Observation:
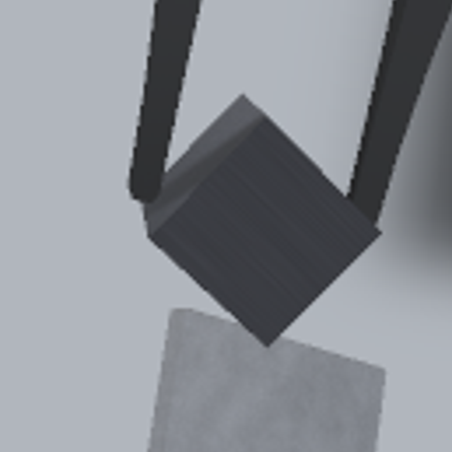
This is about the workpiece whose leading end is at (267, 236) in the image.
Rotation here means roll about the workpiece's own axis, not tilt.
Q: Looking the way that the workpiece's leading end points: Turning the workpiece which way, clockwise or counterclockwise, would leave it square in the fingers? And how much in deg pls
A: 31.6° clockwise

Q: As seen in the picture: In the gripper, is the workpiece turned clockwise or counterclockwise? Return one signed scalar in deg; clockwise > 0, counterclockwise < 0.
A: 31.6

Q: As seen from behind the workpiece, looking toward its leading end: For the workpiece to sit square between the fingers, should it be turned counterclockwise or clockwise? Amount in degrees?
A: 31.6° clockwise
